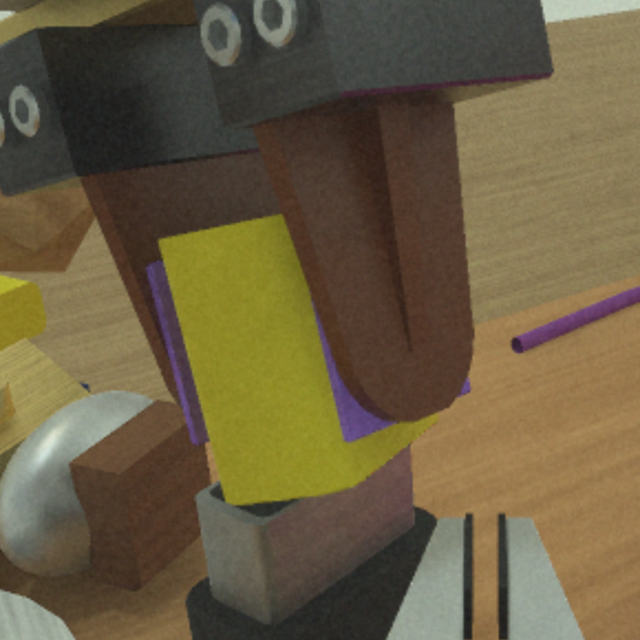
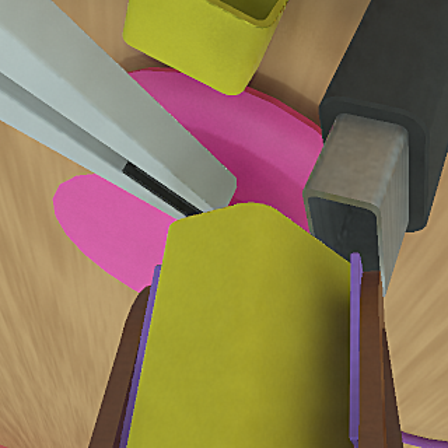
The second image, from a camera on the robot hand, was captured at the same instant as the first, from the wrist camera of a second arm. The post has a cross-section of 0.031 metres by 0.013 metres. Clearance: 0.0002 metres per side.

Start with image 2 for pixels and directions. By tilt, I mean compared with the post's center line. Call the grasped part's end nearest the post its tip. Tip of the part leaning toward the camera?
Yes
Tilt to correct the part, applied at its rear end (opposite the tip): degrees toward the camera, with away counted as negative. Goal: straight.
2°
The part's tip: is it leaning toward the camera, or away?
toward
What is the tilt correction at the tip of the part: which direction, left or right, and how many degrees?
Right, 20°
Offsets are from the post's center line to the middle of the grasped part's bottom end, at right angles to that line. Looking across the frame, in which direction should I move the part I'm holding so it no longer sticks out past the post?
To the right.
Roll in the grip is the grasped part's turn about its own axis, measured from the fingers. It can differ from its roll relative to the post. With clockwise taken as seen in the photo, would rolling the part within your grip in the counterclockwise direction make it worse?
Yes
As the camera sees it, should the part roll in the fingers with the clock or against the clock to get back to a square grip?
with the clock
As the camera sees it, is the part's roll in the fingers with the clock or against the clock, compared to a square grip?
against the clock
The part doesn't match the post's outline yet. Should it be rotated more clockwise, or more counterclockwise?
It should be rotated more clockwise.
